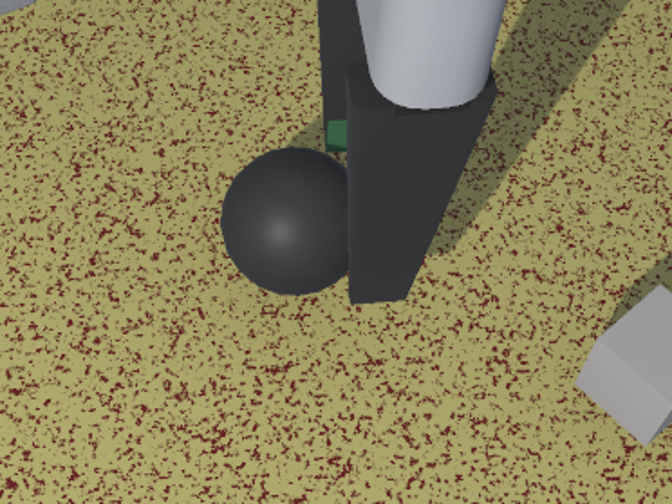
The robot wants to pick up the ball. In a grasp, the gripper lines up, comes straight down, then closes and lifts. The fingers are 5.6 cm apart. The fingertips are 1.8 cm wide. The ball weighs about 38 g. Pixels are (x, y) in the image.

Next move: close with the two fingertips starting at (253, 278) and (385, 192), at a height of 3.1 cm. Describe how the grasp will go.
It's held firmly, and lifts cleanly.
